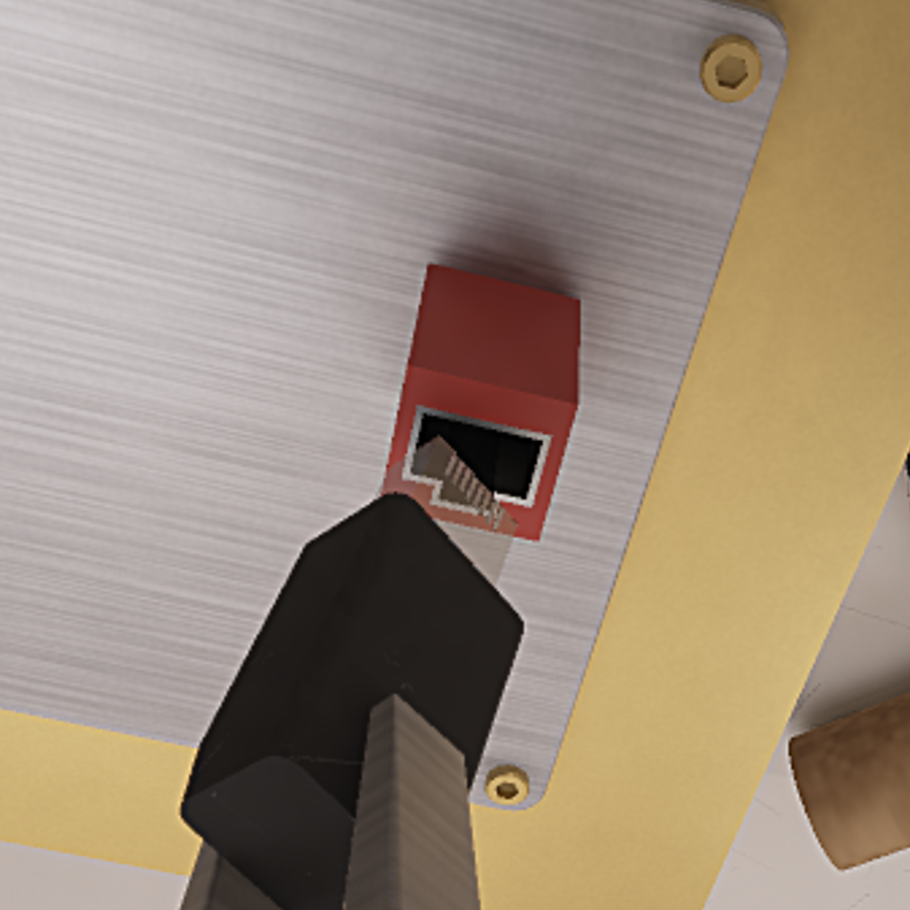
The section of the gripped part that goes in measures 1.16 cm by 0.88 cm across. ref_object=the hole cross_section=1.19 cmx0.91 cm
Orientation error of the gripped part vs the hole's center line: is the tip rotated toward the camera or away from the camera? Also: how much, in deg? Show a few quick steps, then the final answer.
Tip at (454, 494)
30 mm back along its center line: (368, 696)
If it were straight, that would be at (429, 689)
The difference has a component of 18.4 px away from the camera
At about 9.57 px/mm, that's 18.4 / 9.57 = 1.9 mm
Its back end leans asin(1.9 / 30) = 4° that way, so its tip points toward the camera
Answer: Toward, 4°
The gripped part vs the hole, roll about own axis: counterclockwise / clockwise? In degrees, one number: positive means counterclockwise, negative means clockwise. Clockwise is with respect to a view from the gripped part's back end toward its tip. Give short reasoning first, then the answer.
Across its tip, its midline runs from (415, 449) to (493, 538)
Matched to the hole, that would run from (396, 476) to (512, 513)
So it's rolled about 37° clockwise
Answer: -37
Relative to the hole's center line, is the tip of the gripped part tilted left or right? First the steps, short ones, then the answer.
Tip at (454, 494)
30 mm back along its center line: (368, 696)
If it were straight, that would be at (429, 689)
The difference has a component of 59.8 px left
At about 12.3 px/mm, that's 59.8 / 12.3 = 4.9 mm
Its back end leans asin(4.9 / 30) = 9° that way, so its tip points right
Answer: Right
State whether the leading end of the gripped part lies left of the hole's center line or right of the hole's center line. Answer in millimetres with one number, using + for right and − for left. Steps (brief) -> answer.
Tip at (454, 494), hole at (475, 457)
Gap along the axis ≈ 6.0 mm
Pushed straight in, it lands at (458, 462)
Its miss has a component of 16.2 px left
Scale that way ≈ 10.22 px/mm
Offset = 16.2 / 10.22 = 1.6 mm
Answer: -1.6
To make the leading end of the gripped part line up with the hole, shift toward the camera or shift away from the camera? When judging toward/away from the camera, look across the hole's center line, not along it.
Toward
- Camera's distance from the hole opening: 16.0 cm
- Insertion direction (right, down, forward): [0.04, -0.65, 0.76]
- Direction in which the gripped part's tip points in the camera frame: [0.20, -0.67, 0.71]
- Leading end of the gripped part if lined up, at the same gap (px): (472, 489)
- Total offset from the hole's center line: 1.8 mm
